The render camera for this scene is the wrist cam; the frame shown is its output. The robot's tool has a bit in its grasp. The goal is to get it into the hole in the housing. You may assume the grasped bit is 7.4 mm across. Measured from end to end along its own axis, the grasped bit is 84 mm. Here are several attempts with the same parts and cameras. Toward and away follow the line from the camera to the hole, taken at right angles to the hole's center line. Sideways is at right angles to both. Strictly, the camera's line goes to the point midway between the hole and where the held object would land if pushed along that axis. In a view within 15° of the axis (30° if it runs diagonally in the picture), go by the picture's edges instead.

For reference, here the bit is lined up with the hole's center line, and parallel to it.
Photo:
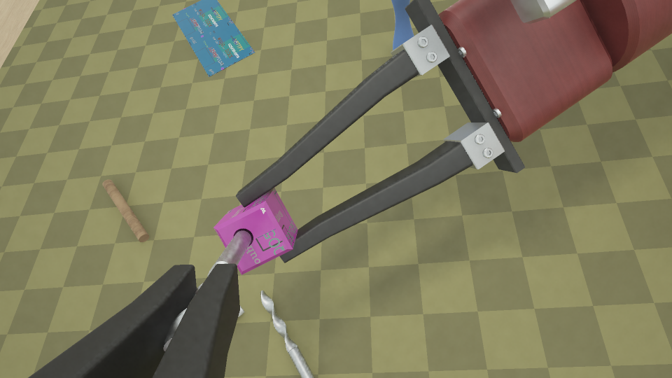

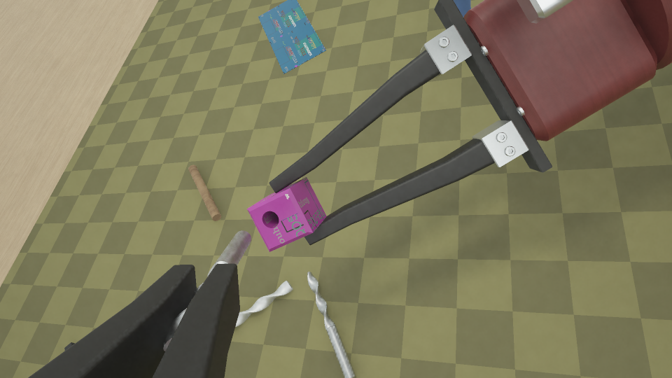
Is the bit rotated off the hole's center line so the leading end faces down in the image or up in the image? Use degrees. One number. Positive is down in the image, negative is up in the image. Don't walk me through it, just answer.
+0.9
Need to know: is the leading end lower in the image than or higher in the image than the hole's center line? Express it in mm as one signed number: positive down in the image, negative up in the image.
+0.2
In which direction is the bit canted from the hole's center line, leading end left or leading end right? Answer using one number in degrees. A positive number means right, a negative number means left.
-12.9
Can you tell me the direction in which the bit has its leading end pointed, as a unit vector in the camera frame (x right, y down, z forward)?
[-0.02, -0.19, 0.98]
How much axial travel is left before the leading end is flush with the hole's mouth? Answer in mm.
28.5 mm

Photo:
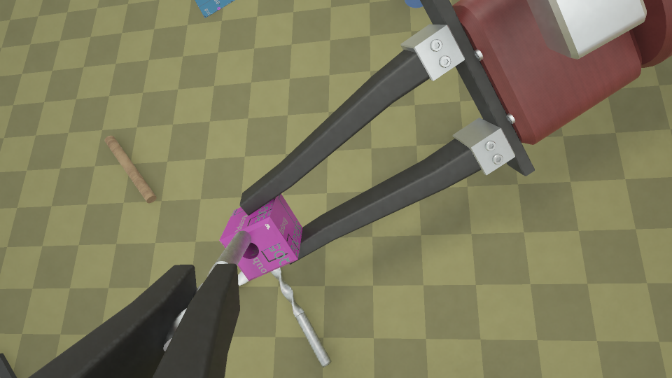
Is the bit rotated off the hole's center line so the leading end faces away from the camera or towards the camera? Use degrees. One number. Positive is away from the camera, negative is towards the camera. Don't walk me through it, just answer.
+12.4
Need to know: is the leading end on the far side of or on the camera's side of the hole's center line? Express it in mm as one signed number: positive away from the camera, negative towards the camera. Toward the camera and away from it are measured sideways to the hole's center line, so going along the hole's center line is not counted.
-5.9
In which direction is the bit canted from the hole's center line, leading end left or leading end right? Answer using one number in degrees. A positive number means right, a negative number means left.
+4.1
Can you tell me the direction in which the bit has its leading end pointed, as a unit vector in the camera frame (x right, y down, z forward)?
[-0.02, -0.19, 0.98]
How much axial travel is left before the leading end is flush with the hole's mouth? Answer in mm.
0.8 mm

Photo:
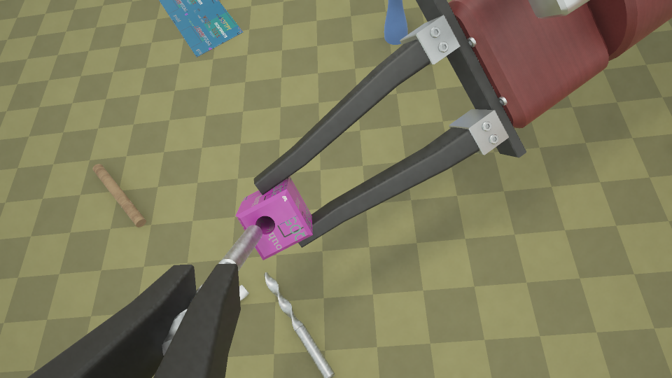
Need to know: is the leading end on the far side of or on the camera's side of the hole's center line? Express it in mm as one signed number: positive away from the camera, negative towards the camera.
+2.1
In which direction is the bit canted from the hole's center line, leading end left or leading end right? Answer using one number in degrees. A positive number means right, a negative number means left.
+8.5
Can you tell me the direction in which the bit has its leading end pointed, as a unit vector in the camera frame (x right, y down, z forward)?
[0.07, -0.24, 0.97]
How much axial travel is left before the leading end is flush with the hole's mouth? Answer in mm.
6.5 mm

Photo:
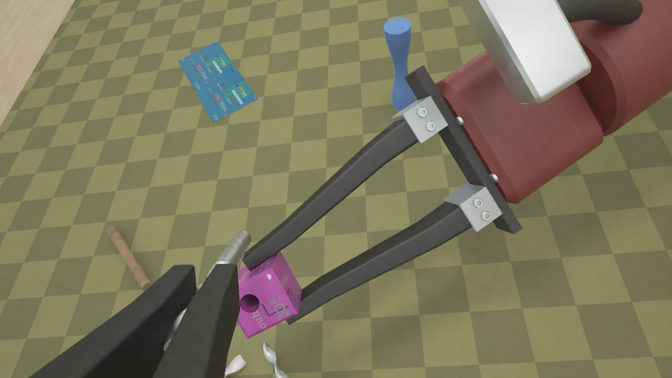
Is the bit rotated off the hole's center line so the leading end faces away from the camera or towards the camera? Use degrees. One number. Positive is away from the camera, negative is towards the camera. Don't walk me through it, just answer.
-2.9
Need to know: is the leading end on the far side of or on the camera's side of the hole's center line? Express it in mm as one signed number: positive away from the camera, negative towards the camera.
-25.7
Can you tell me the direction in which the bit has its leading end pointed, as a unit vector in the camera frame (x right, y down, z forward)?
[-0.02, -0.19, 0.98]
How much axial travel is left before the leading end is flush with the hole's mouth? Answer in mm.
1.0 mm

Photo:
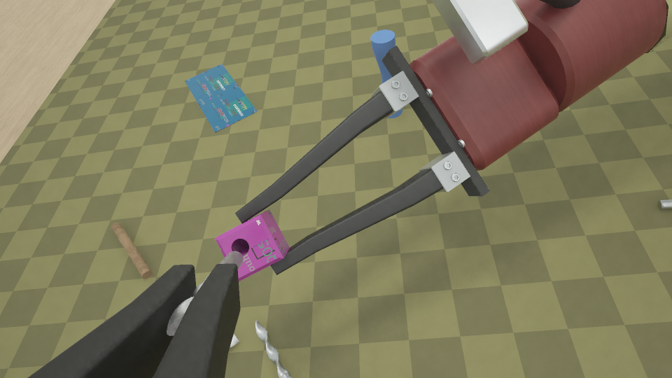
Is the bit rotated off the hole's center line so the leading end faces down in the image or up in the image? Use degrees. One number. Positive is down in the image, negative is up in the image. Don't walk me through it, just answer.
+0.1
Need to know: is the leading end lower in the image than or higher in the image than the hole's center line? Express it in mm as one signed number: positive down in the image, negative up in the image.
+0.6
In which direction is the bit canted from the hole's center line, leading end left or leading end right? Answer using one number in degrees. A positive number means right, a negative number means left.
-3.6
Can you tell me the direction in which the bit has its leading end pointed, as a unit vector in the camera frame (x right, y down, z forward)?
[-0.08, -0.03, 1.00]
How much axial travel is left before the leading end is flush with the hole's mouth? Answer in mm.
26.3 mm

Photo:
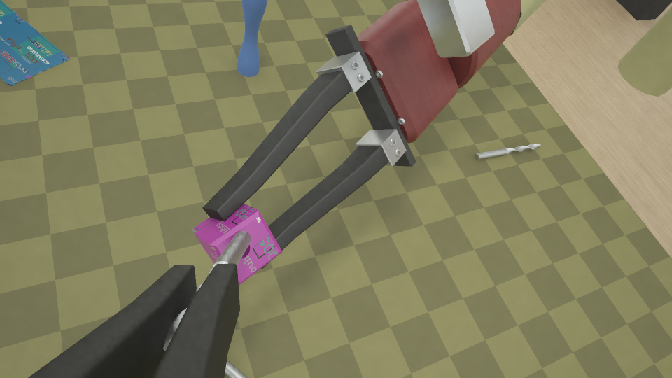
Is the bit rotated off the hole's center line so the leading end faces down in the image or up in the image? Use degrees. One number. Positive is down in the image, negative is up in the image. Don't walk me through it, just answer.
-1.4
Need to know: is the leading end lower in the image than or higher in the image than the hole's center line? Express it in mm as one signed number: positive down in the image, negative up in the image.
-6.4
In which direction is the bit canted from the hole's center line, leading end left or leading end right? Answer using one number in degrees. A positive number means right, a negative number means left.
+33.2
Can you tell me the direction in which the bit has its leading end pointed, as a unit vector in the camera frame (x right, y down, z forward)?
[-0.02, -0.19, 0.98]
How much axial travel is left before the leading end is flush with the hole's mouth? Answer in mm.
4.0 mm

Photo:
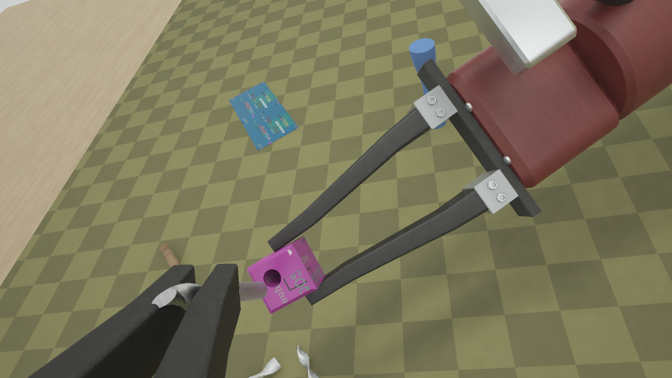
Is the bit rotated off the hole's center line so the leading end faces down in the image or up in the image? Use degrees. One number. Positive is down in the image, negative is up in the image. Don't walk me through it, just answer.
+13.2
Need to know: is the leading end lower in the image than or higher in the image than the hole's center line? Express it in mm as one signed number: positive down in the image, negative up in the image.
+0.4
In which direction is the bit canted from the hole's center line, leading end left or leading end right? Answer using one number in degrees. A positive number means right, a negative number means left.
+0.3
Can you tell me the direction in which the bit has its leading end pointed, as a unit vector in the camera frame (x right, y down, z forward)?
[0.11, 0.21, 0.97]
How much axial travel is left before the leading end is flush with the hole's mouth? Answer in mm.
20.6 mm
